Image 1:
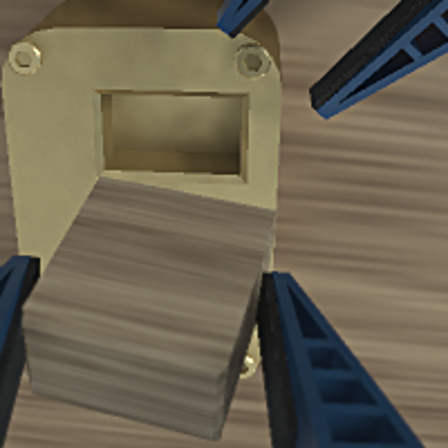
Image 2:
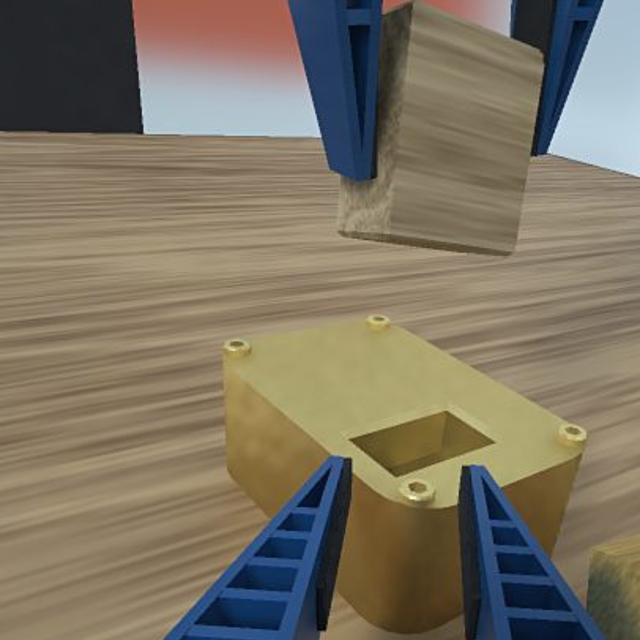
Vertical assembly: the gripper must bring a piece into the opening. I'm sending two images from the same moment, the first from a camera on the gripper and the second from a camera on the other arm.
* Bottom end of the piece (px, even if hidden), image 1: [186, 229]
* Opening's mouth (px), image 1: [170, 137]
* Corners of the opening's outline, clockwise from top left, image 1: [99, 96], [241, 100], [239, 178], [103, 173]
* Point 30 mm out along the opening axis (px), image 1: [149, 206]
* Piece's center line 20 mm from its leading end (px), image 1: [146, 323]
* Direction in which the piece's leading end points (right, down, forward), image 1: [0.32, -0.67, 0.68]
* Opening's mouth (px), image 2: [424, 435]
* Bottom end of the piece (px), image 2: [426, 247]
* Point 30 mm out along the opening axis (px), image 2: [446, 292]
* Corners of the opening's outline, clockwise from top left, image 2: [348, 433], [447, 404], [498, 437], [397, 472]
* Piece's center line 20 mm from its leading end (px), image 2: [442, 114]
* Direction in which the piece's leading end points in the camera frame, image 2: [-0.11, 0.95, 0.30]
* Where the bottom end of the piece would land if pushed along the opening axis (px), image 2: [400, 445]
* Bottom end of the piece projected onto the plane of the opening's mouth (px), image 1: [206, 134]
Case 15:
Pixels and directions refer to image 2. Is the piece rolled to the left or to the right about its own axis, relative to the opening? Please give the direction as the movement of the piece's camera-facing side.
Left
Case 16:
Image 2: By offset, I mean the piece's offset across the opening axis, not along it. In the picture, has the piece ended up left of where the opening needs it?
Yes
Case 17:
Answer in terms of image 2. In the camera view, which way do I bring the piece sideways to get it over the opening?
To the right
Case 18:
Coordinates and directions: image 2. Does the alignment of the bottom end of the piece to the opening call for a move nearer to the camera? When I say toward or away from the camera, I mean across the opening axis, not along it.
No
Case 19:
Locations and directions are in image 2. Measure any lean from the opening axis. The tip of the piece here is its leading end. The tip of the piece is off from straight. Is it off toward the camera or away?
toward
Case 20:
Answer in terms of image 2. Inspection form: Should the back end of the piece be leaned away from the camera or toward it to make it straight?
The back end should be leaned 16° toward the camera.
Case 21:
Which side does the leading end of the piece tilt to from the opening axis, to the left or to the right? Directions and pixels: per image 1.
Right
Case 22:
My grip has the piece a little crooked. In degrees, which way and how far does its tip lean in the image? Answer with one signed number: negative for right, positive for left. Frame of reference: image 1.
-7°
